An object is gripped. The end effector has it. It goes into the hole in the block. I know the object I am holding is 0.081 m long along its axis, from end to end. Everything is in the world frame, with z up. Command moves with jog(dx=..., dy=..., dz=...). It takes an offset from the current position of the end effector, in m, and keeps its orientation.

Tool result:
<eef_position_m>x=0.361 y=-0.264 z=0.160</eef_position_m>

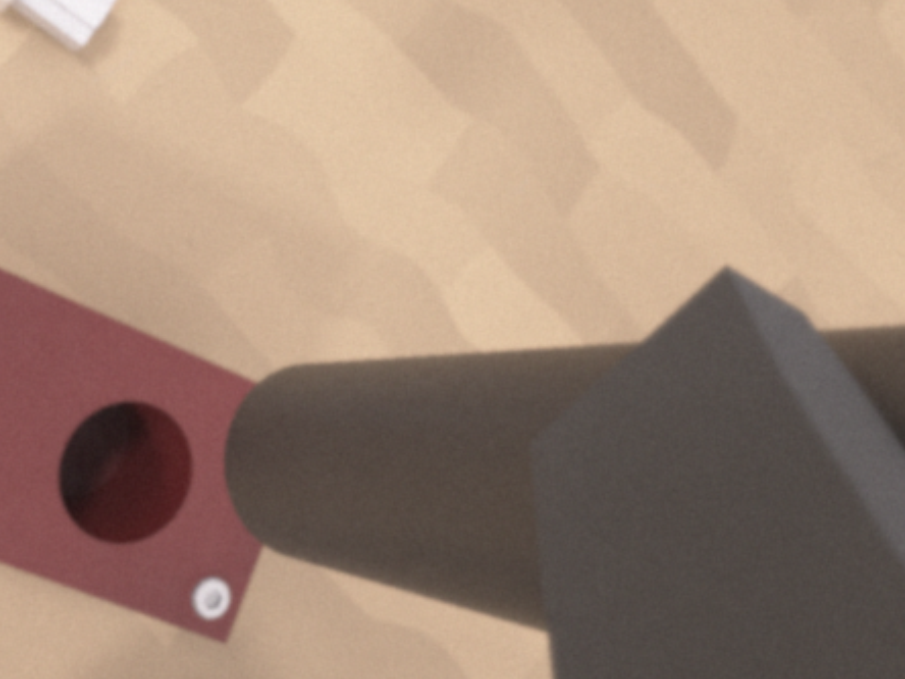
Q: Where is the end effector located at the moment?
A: x=0.361 y=-0.264 z=0.160

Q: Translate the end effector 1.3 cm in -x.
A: jog(dx=-0.013, dy=0.000, dz=0.000)
